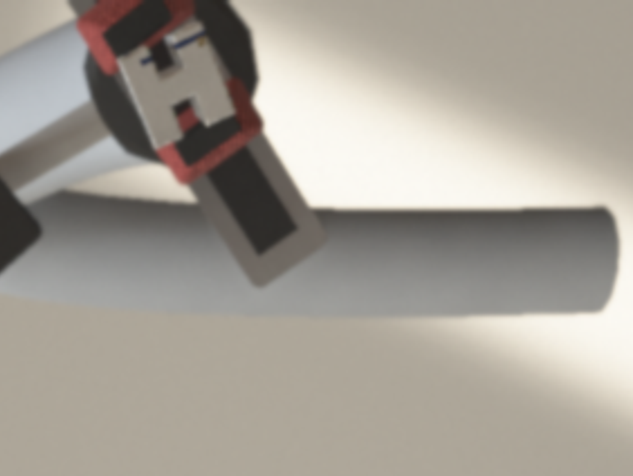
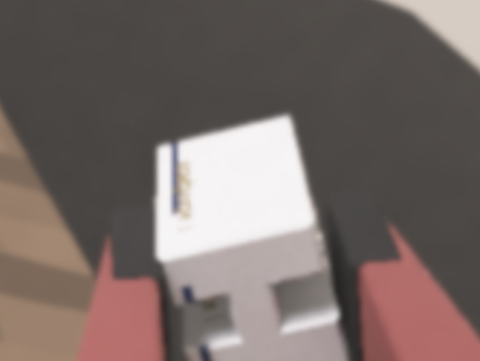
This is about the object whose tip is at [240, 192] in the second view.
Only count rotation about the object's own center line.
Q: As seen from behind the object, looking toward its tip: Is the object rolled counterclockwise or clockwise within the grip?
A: Counterclockwise
